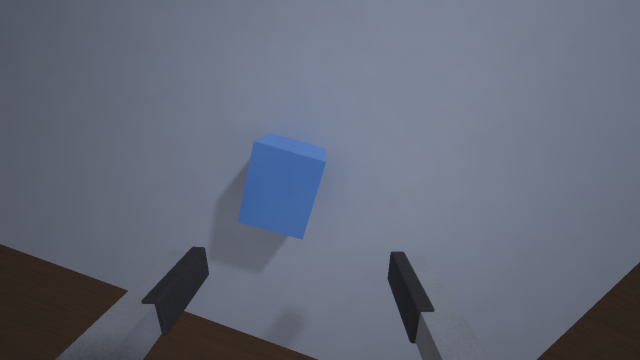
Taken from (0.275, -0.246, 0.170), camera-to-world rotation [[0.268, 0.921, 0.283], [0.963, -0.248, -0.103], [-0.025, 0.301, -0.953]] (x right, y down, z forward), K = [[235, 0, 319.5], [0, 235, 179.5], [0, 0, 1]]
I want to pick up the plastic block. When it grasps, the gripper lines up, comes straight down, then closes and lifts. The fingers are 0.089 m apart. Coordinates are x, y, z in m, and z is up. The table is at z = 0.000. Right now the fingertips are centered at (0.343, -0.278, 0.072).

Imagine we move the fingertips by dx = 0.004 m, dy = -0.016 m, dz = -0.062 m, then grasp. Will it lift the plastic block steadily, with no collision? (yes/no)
no

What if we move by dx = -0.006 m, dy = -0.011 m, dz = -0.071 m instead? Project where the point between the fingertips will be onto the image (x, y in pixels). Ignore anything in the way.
(292, 202)

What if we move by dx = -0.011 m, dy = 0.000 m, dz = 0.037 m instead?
(274, 308)

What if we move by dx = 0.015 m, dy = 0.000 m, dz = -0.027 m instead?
(309, 255)
